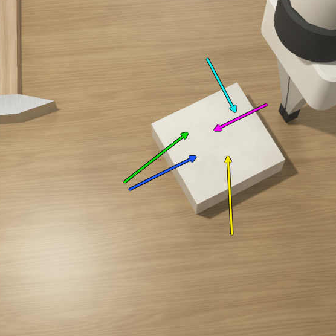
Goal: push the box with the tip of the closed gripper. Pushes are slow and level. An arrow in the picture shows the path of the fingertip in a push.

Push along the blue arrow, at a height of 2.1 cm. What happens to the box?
It slides along with almost no turn.
